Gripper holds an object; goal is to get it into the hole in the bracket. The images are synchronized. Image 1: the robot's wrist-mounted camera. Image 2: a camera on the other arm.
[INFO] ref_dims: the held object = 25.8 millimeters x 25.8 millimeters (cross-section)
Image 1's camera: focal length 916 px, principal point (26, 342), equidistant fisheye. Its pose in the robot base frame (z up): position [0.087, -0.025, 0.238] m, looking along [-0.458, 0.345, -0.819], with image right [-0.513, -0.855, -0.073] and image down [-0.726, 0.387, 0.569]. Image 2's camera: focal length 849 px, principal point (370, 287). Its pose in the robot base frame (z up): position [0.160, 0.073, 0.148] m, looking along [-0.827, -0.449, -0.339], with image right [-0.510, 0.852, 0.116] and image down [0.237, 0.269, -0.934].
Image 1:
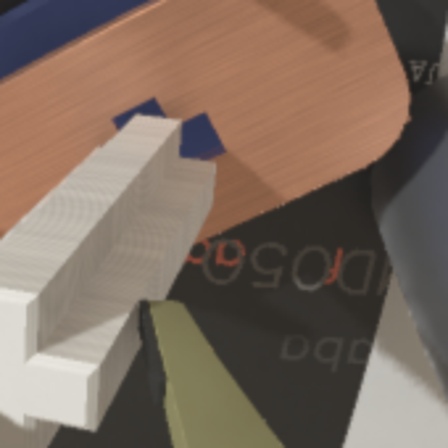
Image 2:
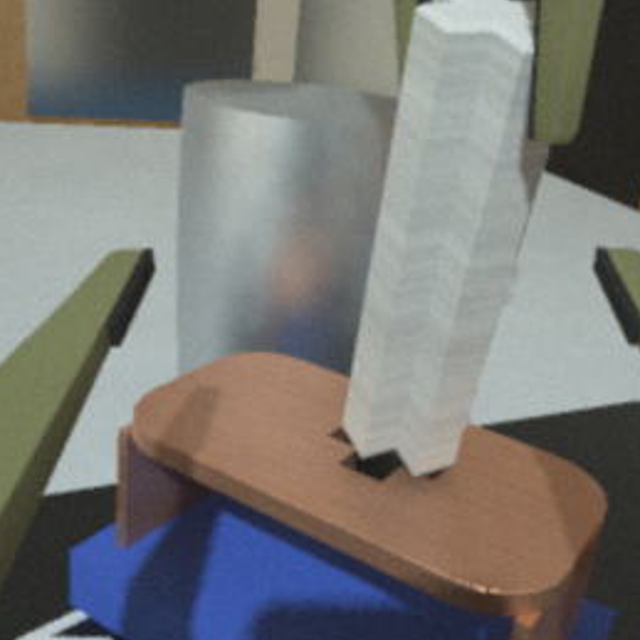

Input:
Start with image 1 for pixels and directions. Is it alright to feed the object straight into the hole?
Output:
No. Tilt the object's rear end 14 degrees right and 9 degrees farther from the camera, pivoting on its tip. Twist it 31 degrees counterclockwise, as seen from its rear end. Move the object 1.6 mm right and 1.6 mm closer to the camera. Then guide it straight in.
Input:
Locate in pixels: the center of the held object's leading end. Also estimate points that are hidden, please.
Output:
(156, 174)
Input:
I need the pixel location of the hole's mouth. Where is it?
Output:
(161, 158)
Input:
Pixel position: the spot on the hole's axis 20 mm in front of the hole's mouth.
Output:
(167, 197)
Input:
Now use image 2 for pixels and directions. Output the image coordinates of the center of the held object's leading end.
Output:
(403, 430)
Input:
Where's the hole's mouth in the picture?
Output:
(391, 447)
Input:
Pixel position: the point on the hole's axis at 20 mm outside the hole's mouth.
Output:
(402, 365)
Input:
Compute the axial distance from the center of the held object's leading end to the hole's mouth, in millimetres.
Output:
4.6 mm
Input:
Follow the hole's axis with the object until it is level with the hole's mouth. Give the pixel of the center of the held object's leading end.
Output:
(401, 449)
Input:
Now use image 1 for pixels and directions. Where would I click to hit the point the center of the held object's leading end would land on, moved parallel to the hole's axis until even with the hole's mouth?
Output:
(155, 165)
